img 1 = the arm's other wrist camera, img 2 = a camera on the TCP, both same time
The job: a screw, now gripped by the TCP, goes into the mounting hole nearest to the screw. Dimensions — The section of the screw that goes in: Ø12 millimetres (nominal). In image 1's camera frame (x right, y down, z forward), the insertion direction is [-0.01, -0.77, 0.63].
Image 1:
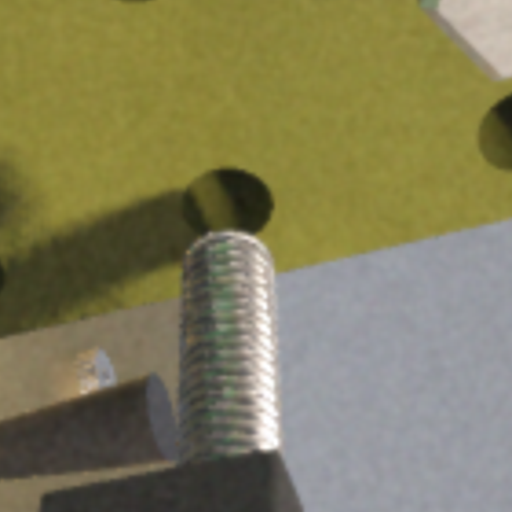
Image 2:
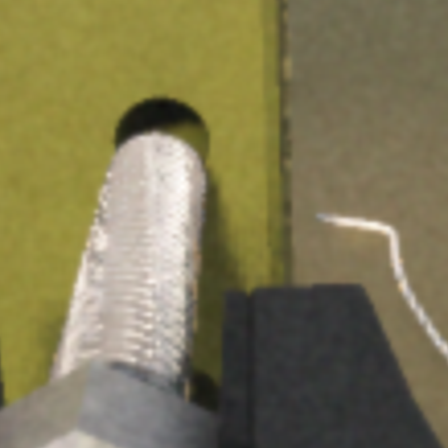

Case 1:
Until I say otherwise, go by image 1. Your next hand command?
It's lined up and straight, so slide it straight in.
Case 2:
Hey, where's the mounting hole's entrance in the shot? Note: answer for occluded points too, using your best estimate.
[227, 206]
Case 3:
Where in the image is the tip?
[227, 265]
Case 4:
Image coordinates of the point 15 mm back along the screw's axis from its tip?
[228, 350]
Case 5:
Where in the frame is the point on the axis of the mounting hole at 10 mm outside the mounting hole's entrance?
[228, 256]
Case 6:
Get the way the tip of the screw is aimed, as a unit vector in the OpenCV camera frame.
[-0.01, -0.77, 0.64]
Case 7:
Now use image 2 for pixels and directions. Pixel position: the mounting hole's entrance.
[162, 142]
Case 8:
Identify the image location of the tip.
[156, 177]
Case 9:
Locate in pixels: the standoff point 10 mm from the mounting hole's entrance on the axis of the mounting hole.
[157, 172]
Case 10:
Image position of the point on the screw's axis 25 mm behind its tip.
[140, 271]
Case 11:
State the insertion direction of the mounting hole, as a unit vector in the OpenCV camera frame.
[-0.03, -0.41, 0.91]
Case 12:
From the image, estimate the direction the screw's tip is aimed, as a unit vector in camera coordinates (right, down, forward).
[-0.02, -0.41, 0.91]
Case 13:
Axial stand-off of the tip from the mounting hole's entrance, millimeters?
11.5 mm
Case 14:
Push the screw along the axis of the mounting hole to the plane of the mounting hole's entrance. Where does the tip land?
[162, 142]
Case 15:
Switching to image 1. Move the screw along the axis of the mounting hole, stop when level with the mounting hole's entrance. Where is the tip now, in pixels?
[227, 206]
